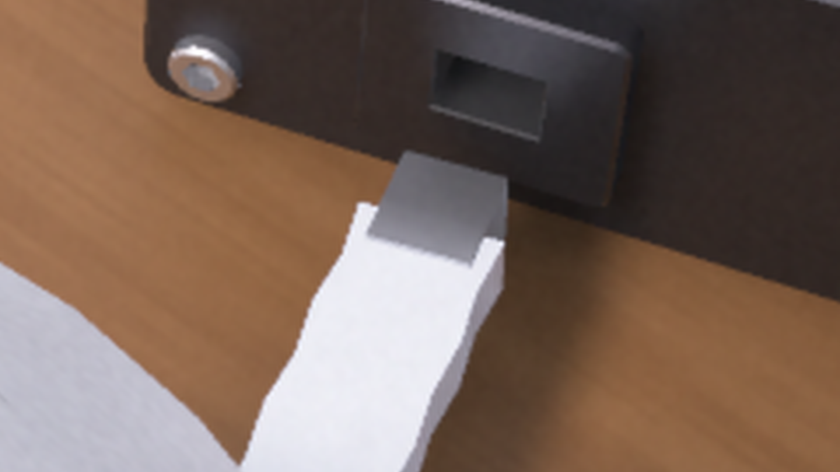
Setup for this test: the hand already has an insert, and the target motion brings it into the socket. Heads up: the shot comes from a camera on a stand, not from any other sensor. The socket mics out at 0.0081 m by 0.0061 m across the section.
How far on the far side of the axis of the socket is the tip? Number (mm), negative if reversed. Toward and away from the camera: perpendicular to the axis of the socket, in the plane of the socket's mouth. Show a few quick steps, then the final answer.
Tip at (456, 189), socket at (487, 95)
Gap along the axis ≈ 3.9 mm
Pushed straight in, it lands at (474, 151)
Its miss has a component of 56.7 px farther from the camera
Scale that way ≈ 8.83 px/mm
Offset = 56.7 / 8.83 = 6.4 mm
So: +6.4
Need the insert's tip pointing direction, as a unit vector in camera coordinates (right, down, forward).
[0.41, -0.68, 0.61]
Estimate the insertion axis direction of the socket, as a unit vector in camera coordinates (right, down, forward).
[0.41, -0.68, 0.61]
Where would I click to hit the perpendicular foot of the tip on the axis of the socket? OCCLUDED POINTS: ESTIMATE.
(469, 133)
